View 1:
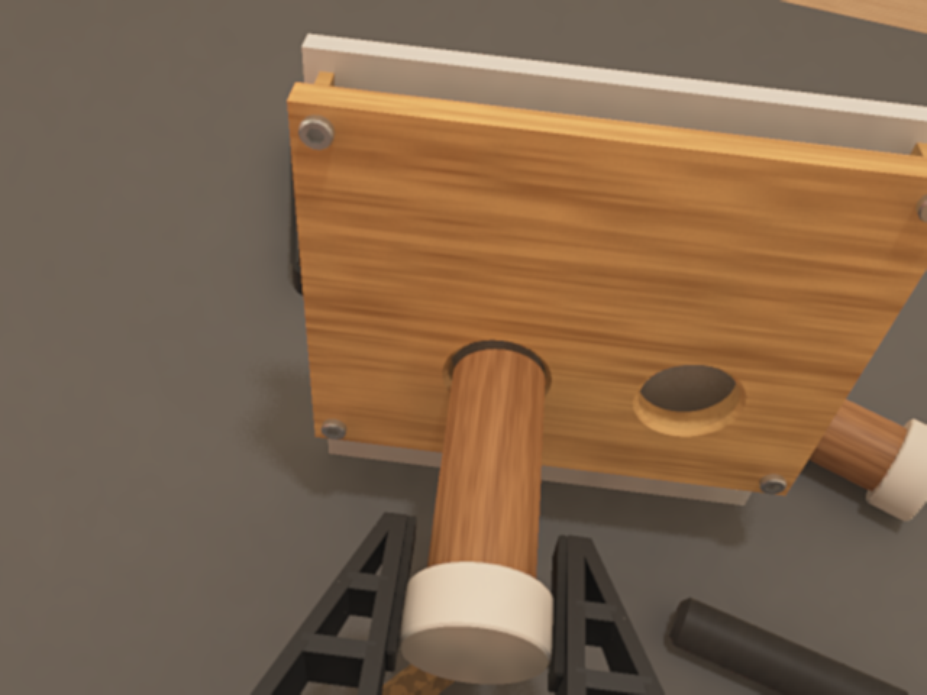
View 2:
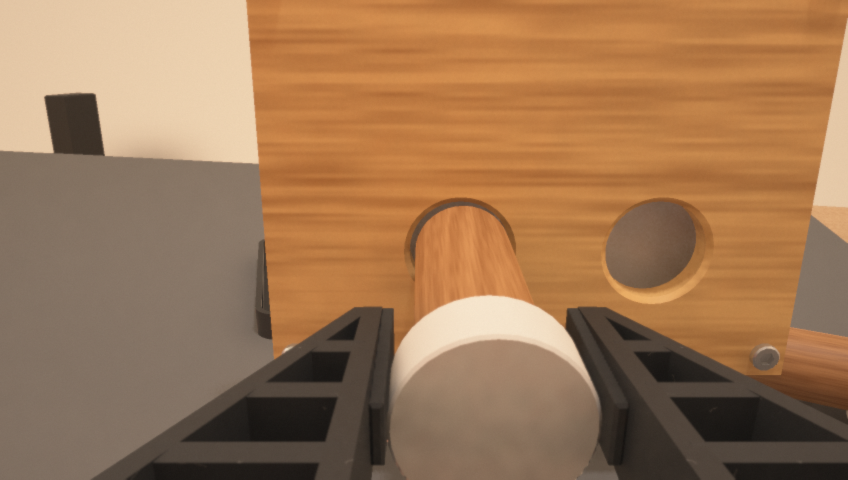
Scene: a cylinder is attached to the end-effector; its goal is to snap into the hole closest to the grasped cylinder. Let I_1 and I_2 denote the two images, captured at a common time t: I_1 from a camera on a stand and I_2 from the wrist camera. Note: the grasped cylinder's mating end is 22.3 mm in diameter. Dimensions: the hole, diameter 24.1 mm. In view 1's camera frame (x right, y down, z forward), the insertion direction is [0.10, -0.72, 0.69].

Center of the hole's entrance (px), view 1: [496, 378]
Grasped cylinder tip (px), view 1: [498, 379]
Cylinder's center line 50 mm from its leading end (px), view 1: [481, 570]
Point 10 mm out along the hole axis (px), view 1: [493, 409]
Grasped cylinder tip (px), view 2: [462, 251]
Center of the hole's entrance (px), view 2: [460, 252]
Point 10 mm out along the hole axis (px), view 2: [462, 265]
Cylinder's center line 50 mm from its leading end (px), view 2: [482, 362]
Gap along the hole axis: 1 mm
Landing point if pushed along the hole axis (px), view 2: [462, 250]
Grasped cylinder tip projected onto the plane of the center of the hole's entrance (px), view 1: [499, 377]
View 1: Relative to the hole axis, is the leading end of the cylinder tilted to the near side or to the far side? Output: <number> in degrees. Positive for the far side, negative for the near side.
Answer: -3
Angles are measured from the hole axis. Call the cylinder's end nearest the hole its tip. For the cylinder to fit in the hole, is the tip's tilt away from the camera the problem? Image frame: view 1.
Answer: No
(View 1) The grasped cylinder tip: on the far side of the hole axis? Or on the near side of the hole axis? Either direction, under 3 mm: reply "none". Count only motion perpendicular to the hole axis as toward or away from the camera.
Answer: none
